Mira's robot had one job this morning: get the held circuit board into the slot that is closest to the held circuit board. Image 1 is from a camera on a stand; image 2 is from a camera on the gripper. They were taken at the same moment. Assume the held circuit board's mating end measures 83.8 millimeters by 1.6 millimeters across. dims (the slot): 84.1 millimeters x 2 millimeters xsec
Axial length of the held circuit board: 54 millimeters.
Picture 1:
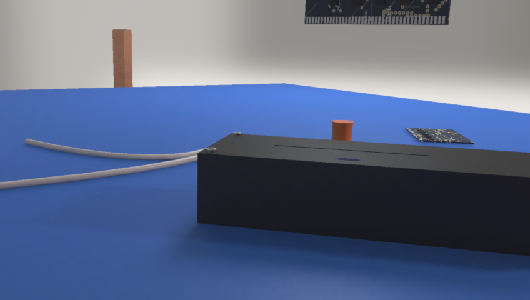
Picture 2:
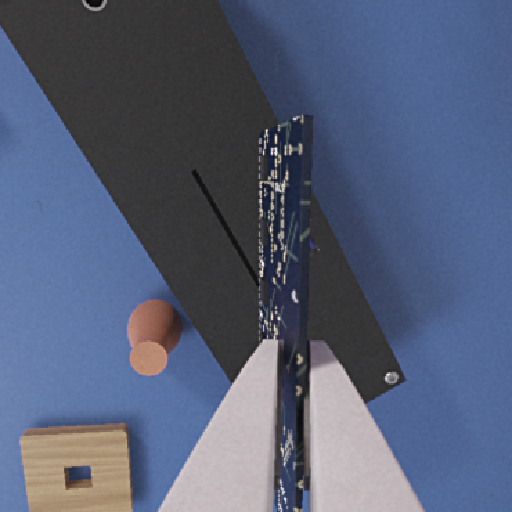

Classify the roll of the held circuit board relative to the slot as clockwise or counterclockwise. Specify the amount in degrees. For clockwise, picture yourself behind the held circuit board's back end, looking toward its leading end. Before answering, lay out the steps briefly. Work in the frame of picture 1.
Across its leading end, its midline runs from [308, 24] to [443, 24]
Matched to the slot, that would run from [294, 22] to [449, 26]
So it's rolled about 29° clockwise
Answer: Clockwise, 29°

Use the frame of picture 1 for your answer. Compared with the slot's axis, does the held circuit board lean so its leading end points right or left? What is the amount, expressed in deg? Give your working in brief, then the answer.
Leading end at [369, 24]
10 mm back along its center line: [371, 4]
If it were straight, that would be at [371, 4]
The difference has a component of 0.0 px left
At about 1.96 px/mm, that's 0.0 / 1.96 = 0.0 mm
Its back end leans asin(0.0 / 10) = 0° that way
Answer: 0°

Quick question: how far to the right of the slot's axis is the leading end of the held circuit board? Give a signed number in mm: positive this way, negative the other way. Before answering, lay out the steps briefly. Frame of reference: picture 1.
Leading end at [369, 24], slot at [350, 150]
Gap along the axis ≈ 67.2 mm
Pushed straight in, it lands at [361, 150]
Its miss has a component of 11.5 px right
Scale that way ≈ 1.85 px/mm
Offset = 11.5 / 1.85 = 6.2 mm
Answer: 6.2

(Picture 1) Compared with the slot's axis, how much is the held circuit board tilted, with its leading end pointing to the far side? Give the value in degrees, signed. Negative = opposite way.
0
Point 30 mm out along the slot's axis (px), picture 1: [353, 95]
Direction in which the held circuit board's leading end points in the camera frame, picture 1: [-0.03, 0.98, 0.20]
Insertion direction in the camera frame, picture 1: [-0.03, 0.98, 0.20]
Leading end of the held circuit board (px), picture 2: [262, 301]
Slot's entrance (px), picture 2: [251, 271]
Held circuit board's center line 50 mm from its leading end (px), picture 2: [297, 367]
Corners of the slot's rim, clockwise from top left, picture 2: [193, 175], [198, 173], [301, 354], [297, 356]
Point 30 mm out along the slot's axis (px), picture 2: [260, 288]
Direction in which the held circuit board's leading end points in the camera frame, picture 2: [-0.19, -0.31, 0.93]
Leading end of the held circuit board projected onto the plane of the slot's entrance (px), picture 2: [241, 258]
